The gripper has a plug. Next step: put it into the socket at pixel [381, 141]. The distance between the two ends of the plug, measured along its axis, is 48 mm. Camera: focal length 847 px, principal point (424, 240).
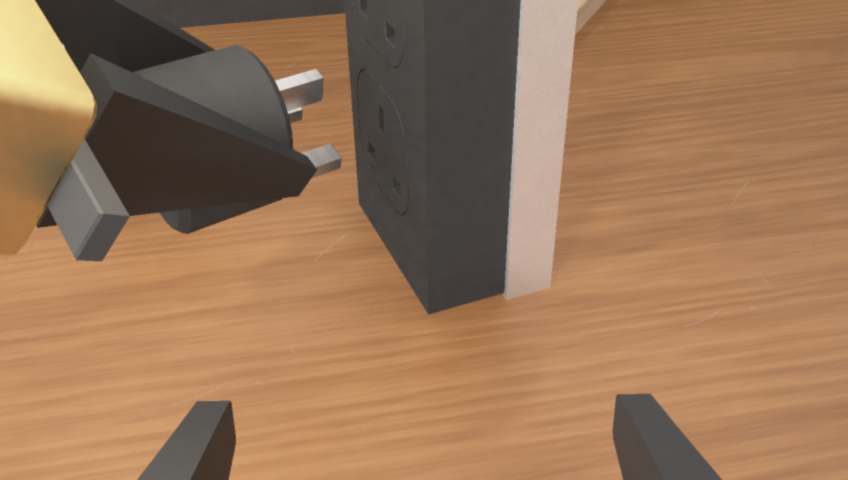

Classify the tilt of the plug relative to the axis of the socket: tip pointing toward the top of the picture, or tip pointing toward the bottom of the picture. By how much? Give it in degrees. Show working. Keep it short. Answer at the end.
Tip at (318, 105)
20 mm back along its center line: (253, 126)
If it were straight, that would be at (247, 119)
The difference has a component of 8.0 px toward the bottom of the picture
At about 3.79 px/mm, that's 8.0 / 3.79 = 2.1 mm
Its rear end leans asin(2.1 / 20) = 6° that way, so its tip points toward the top of the picture
Answer: up, 6 degrees
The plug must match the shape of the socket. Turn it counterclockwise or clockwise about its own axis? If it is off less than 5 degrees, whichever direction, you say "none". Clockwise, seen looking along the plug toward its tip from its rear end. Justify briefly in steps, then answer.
Across its tip, its midline runs from (294, 75) to (345, 137)
Matched to the socket, that would run from (294, 87) to (345, 125)
So it's rolled about 16° clockwise
Answer: counterclockwise
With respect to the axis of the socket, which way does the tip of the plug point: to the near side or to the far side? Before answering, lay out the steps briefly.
Tip at (318, 105)
20 mm back along its center line: (253, 126)
If it were straight, that would be at (247, 119)
The difference has a component of 2.0 px to the near side
At about 0.52 px/mm, that's 2.0 / 0.52 = 3.8 mm
Its rear end leans asin(3.8 / 20) = 11° that way, so its tip points to the far side
Answer: far side
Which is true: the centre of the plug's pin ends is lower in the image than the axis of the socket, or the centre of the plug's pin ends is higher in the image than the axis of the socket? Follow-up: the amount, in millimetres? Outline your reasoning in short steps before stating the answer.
Tip at (318, 105), socket at (381, 141)
Gap along the axis ≈ 20.4 mm
Pushed straight in, it lands at (388, 91)
Its miss has a component of 47.6 px toward the top of the picture
Scale that way ≈ 3.43 px/mm
Offset = 47.6 / 3.43 = 13.9 mm
Answer: higher, 13.9 mm
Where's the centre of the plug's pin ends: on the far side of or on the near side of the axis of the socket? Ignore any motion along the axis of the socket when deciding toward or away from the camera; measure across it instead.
near side
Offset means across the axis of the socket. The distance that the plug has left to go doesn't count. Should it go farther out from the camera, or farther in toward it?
Farther out from the camera, 16.8 mm.
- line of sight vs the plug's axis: 66 degrees
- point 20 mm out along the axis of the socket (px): (318, 155)
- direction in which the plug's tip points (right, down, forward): [0.82, -0.35, 0.46]
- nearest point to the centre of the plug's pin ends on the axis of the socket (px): (317, 155)
